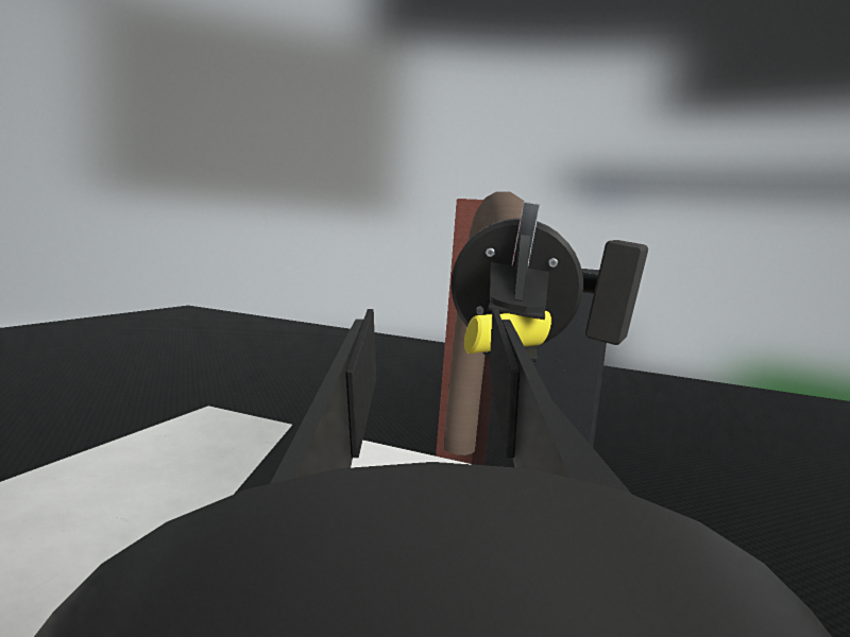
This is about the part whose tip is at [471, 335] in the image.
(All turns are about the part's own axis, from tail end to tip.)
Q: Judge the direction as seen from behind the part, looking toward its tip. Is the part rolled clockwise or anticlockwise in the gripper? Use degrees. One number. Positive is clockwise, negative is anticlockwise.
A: -10
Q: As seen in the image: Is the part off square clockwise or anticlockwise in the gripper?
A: Clockwise
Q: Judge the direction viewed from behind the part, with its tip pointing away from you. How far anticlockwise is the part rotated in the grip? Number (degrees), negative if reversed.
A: 10
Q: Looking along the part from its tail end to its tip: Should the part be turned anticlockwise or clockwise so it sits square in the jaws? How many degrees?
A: 10 degrees clockwise
